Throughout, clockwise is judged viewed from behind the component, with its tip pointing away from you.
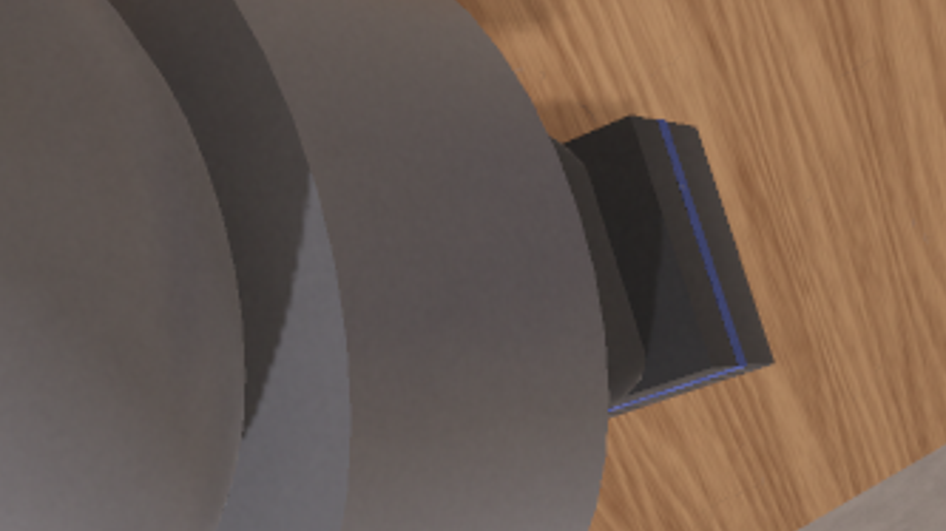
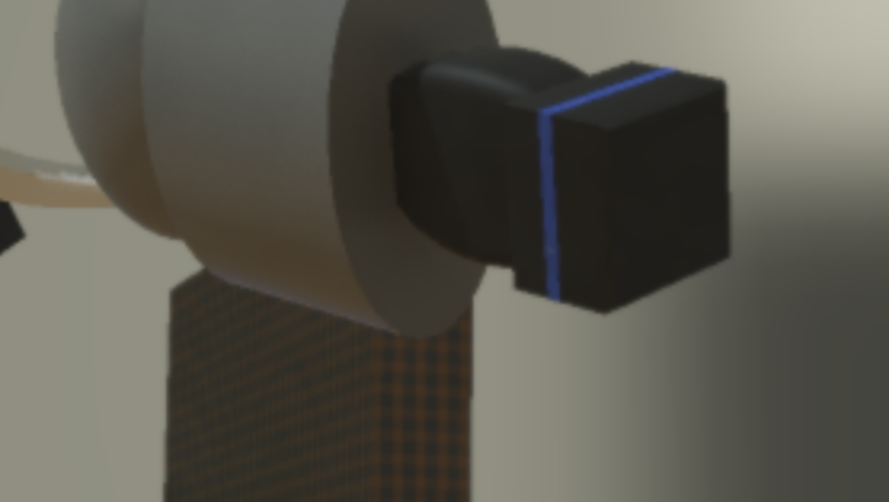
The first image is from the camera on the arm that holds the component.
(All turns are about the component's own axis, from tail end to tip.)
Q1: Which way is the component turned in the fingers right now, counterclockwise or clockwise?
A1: counterclockwise

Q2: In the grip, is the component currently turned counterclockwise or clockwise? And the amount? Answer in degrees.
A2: counterclockwise, 19°

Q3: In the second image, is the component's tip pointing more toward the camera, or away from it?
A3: toward
